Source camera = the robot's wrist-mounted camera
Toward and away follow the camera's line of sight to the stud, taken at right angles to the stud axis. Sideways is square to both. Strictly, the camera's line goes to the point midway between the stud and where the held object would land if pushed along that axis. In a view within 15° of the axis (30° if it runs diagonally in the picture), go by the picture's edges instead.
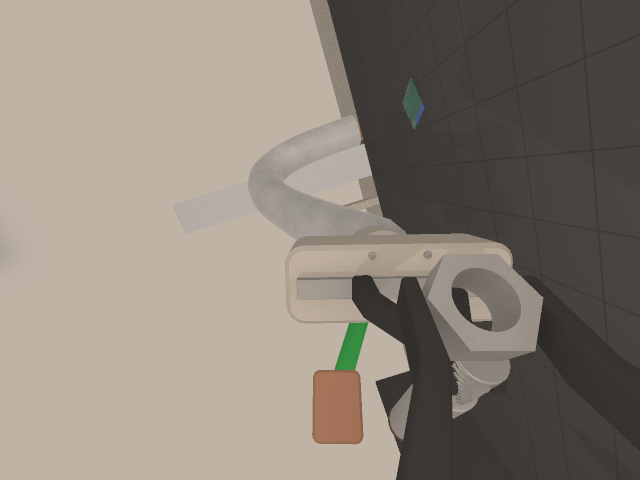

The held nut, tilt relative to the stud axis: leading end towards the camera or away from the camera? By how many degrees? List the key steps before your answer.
If it were straight, the held nut would be seen about 36° from end-on
It's seen about 32° from end-on
Its tail end leans 36 - 32 = 4° towards the camera, so its leading end points away from the camera
=> away, 4°
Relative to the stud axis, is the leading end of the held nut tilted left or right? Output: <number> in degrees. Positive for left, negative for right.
8
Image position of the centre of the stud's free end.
(482, 355)
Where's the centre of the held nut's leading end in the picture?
(462, 314)
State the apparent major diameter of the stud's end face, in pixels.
59 px
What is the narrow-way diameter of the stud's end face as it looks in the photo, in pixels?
41 px
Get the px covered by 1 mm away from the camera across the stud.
2.8
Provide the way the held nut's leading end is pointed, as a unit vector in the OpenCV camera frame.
[-0.01, 0.53, 0.85]
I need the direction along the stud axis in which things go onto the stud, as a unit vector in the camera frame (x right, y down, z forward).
[0.02, 0.66, 0.75]
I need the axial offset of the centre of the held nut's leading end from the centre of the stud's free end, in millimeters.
9.0 mm
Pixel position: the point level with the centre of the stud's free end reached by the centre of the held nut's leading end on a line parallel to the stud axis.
(451, 327)
